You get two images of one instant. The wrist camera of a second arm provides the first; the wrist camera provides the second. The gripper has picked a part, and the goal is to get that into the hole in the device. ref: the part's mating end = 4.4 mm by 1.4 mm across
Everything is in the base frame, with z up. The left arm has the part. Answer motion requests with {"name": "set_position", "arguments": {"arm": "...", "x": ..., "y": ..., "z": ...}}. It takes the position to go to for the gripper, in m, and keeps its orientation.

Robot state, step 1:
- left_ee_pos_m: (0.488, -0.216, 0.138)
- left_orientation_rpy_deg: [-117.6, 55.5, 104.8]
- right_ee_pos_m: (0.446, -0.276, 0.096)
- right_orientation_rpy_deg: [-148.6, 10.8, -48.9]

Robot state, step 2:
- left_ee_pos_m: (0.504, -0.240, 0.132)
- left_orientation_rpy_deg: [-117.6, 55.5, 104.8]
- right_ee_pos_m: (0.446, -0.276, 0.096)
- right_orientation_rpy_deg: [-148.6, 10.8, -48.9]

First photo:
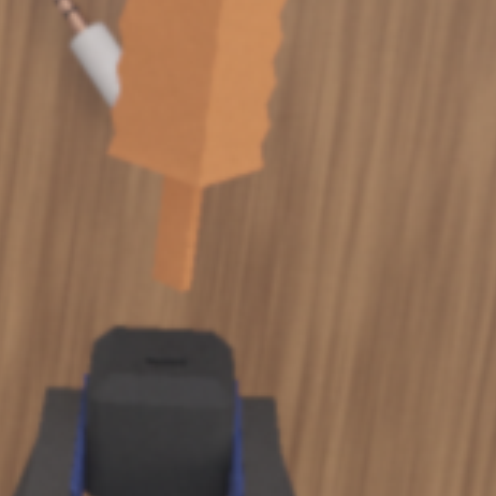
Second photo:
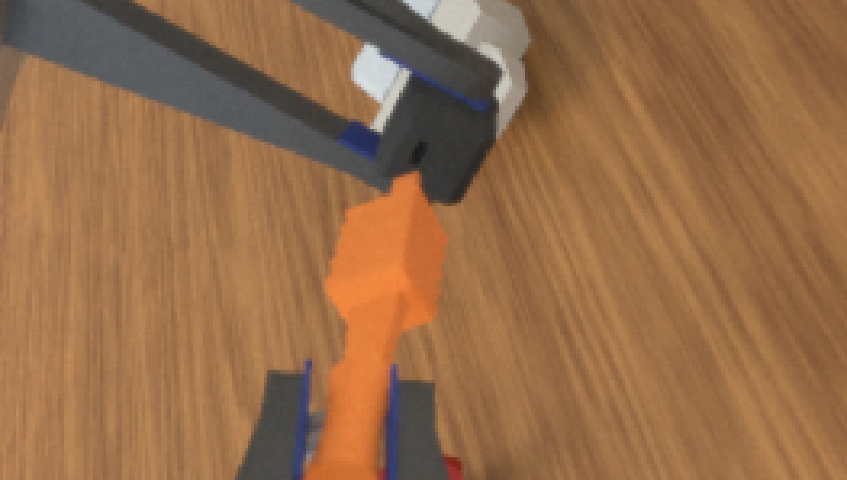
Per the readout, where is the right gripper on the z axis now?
0.096 m
